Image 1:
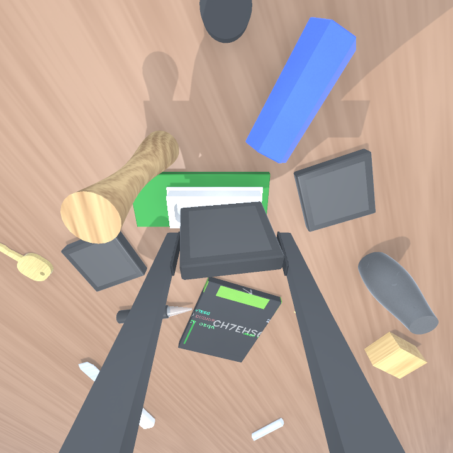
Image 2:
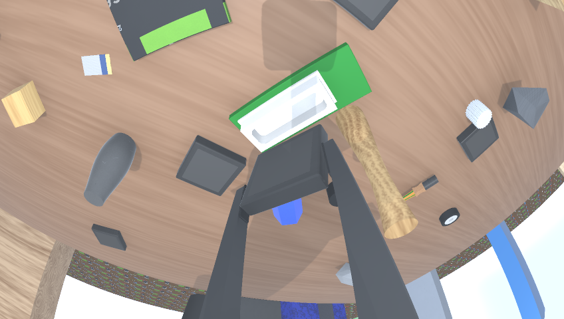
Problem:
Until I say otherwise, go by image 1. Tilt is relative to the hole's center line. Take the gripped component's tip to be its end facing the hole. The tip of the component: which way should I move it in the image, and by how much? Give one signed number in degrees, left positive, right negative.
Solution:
-8°
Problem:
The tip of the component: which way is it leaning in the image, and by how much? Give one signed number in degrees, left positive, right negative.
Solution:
8°
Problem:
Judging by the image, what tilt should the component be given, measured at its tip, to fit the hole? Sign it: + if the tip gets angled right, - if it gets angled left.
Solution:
8°
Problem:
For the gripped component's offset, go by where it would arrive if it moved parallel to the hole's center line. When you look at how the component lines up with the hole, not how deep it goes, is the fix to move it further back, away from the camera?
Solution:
Yes
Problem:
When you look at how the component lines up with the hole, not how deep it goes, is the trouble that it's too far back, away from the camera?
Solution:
No
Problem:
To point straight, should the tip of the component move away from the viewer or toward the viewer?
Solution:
away
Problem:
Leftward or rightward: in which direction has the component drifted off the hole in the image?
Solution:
Rightward
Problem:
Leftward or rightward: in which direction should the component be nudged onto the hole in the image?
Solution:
Leftward
